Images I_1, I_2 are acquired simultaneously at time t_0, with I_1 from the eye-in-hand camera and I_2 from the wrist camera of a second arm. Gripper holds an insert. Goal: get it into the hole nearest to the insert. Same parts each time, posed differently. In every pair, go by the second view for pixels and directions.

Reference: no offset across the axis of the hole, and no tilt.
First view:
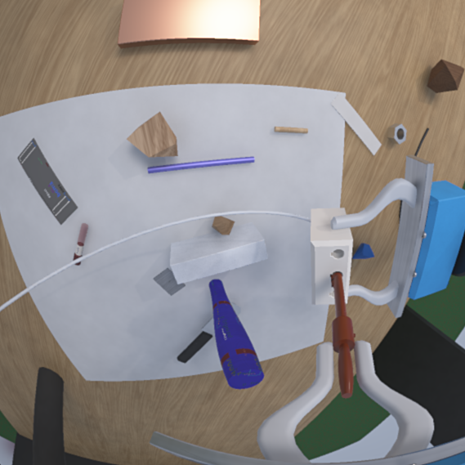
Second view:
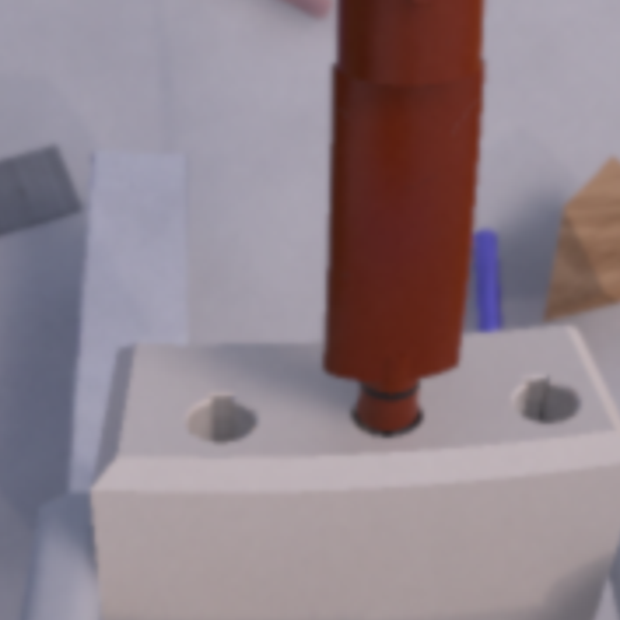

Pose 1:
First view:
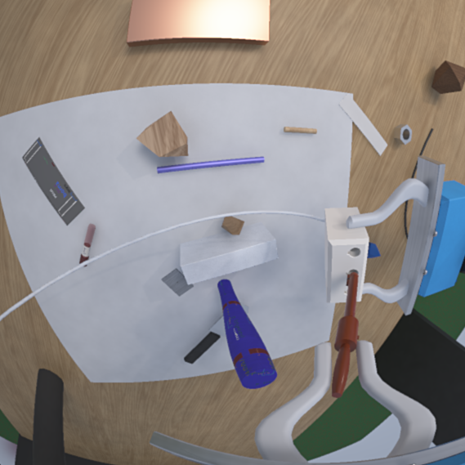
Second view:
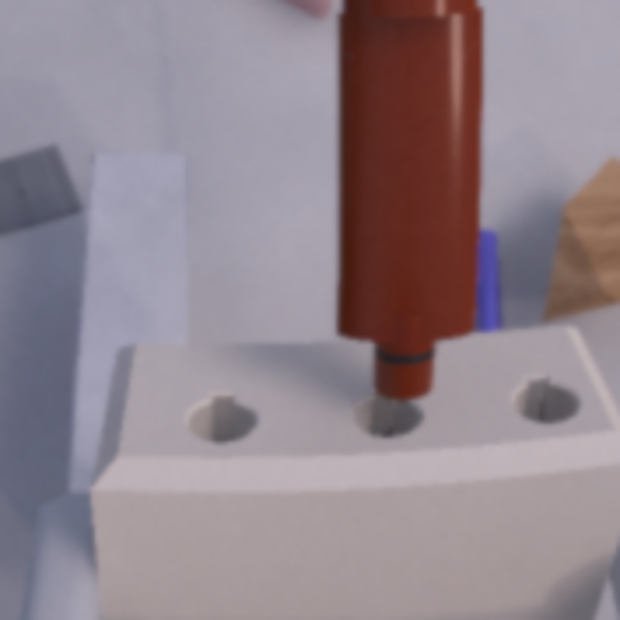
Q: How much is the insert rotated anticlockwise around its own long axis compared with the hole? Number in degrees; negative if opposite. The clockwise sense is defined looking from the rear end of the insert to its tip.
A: -6

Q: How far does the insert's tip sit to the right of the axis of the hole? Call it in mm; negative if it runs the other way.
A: +1.3

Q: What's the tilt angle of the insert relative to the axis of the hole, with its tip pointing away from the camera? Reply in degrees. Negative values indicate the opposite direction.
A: -10

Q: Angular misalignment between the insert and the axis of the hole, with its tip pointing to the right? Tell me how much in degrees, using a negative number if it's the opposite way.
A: +2
